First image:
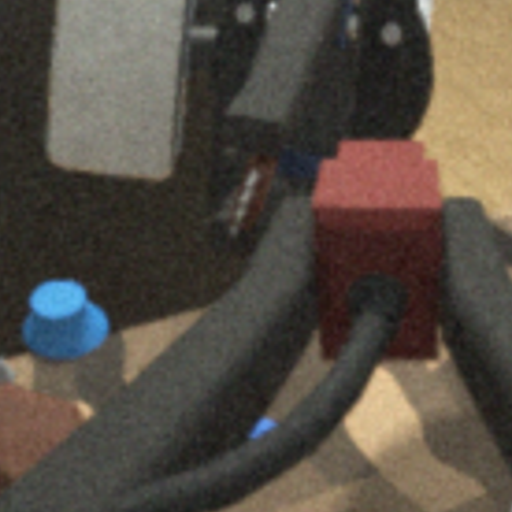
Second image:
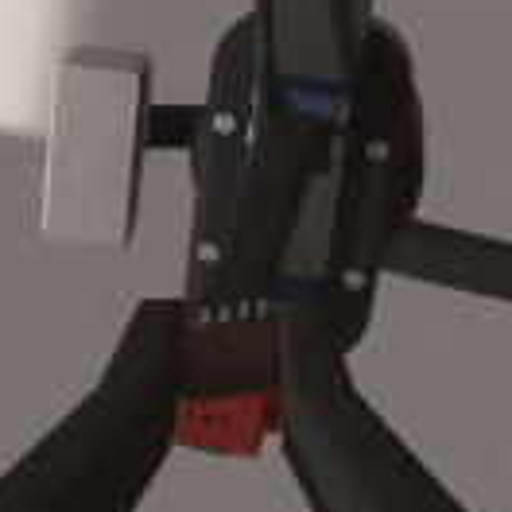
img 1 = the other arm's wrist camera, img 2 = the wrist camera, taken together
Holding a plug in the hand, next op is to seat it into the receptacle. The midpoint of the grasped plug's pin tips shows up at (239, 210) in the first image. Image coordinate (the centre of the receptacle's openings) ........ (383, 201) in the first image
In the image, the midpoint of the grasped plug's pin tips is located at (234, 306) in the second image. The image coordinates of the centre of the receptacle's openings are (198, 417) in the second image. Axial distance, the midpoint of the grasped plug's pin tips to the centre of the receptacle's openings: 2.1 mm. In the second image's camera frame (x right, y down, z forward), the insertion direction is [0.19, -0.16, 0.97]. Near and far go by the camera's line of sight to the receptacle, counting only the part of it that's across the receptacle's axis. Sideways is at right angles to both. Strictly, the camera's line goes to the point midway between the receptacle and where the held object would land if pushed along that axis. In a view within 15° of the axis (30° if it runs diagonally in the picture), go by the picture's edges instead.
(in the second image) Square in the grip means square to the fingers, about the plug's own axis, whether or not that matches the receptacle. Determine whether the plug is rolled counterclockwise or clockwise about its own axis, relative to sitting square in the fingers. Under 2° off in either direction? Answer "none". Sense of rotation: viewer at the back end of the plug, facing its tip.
counterclockwise
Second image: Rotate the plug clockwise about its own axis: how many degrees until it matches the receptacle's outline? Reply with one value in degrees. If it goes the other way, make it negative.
19
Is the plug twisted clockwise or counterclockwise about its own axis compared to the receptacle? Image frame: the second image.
counterclockwise
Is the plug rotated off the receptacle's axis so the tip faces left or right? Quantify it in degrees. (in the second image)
left, 10°
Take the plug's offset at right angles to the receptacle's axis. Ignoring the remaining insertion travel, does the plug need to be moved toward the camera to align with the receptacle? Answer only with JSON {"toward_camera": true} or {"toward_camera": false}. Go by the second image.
{"toward_camera": false}
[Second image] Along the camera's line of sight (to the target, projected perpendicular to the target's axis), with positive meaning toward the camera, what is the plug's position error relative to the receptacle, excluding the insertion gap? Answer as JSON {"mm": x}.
{"mm": 20.8}
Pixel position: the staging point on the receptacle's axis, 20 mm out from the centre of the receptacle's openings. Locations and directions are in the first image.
(387, 143)
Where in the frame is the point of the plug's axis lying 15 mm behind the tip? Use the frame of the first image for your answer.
(257, 181)
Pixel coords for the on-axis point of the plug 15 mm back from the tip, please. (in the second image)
(230, 364)
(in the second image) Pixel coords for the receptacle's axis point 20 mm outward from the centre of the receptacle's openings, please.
(161, 498)
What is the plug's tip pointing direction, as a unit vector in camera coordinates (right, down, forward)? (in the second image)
[0.02, -0.19, 0.98]
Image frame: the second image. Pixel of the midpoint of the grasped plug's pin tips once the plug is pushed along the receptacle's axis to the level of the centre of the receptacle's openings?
(237, 299)
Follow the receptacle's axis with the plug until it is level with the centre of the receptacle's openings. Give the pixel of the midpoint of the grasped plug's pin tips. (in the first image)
(237, 217)
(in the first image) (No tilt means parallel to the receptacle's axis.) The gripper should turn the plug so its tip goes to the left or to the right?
So the tip goes to the right.
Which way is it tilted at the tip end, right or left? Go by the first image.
left
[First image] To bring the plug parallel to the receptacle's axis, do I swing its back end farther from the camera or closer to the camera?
closer
